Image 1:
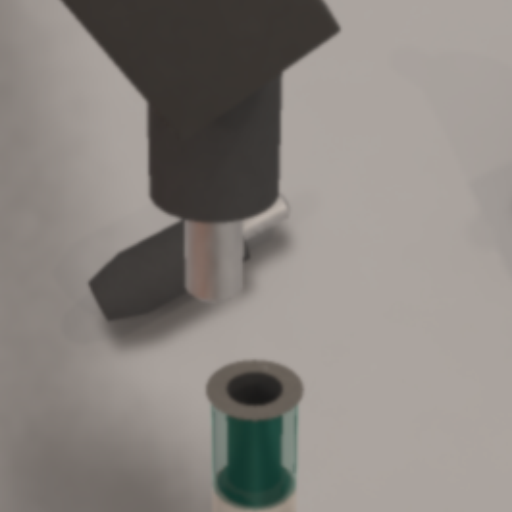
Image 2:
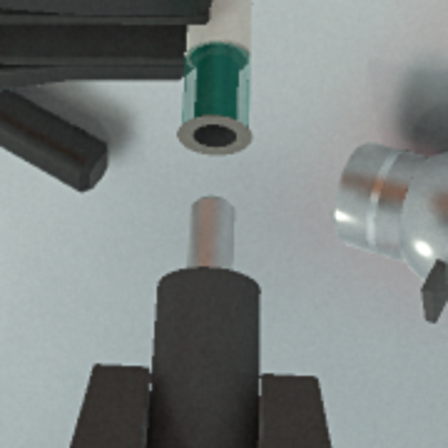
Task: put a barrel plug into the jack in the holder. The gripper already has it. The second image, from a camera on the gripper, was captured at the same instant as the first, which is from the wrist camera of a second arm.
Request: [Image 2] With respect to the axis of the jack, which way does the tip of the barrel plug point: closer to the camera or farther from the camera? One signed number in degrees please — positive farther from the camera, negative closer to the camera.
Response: -1

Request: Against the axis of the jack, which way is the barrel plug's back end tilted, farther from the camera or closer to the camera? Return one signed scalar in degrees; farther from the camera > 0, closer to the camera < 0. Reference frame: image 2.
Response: 1

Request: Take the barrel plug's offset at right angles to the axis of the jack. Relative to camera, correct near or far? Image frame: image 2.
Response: Far

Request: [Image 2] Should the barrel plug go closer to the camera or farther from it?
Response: Farther
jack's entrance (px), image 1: (254, 389)
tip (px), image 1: (214, 292)
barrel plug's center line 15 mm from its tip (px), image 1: (214, 152)
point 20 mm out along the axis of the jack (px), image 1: (255, 216)
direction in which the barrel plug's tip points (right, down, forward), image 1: [-0.01, 0.89, 0.46]
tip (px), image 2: (212, 203)
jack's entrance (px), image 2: (214, 135)
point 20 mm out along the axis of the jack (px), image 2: (208, 279)
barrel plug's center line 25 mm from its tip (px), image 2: (203, 410)
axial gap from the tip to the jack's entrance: 12 mm
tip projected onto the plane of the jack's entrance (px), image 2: (216, 119)
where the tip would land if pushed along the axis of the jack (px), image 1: (215, 391)

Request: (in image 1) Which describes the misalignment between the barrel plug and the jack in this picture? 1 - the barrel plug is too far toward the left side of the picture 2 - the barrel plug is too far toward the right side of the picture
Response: 1

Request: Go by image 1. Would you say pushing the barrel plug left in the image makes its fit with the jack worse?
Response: Yes
